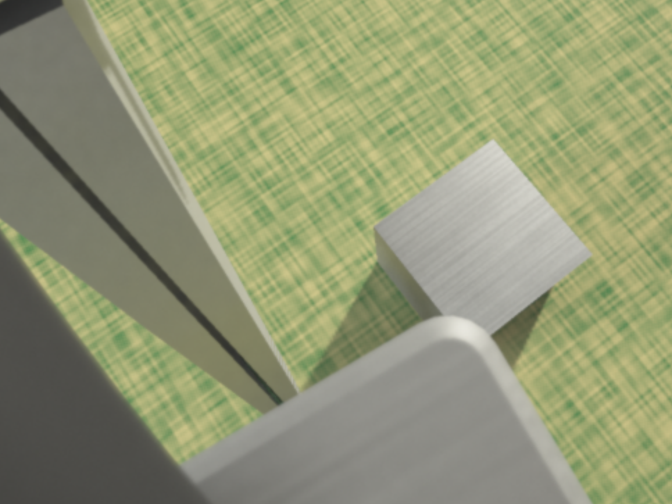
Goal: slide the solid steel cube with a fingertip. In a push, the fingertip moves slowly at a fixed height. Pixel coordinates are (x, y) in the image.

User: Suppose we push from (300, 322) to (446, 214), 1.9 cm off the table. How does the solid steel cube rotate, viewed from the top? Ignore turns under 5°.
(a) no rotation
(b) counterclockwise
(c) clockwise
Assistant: c
